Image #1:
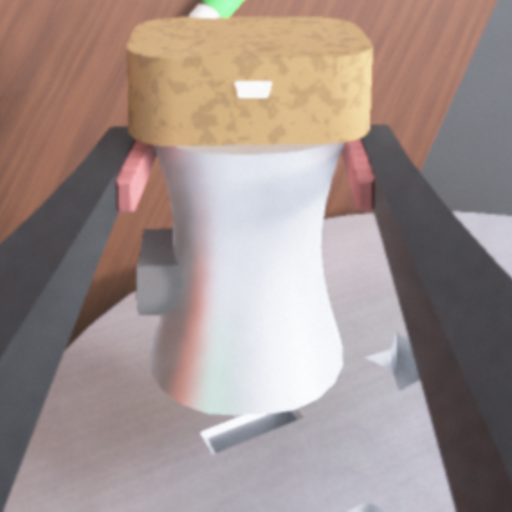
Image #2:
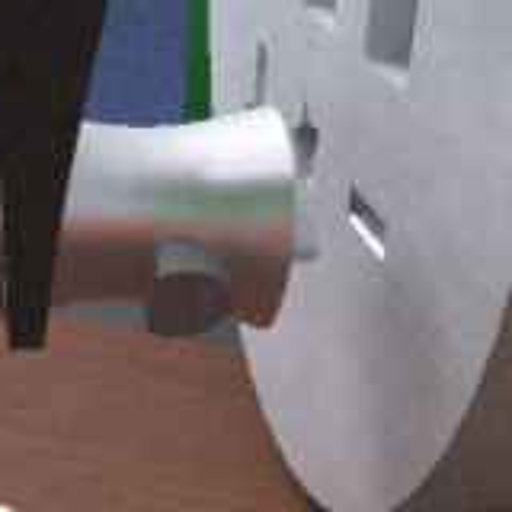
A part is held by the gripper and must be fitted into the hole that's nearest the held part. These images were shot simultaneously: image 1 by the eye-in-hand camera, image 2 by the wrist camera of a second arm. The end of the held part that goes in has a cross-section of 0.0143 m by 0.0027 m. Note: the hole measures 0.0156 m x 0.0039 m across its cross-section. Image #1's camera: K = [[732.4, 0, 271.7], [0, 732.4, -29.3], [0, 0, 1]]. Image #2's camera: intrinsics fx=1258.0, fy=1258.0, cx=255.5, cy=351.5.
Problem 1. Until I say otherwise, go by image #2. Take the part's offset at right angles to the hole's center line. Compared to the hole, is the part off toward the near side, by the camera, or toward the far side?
Toward the near side, 1.9 mm.
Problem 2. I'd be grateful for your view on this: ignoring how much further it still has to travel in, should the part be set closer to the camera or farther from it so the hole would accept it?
farther
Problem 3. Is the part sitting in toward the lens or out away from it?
in
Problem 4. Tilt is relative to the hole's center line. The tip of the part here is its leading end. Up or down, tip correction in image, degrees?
Up 3°
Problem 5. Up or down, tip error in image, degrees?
Down 3°
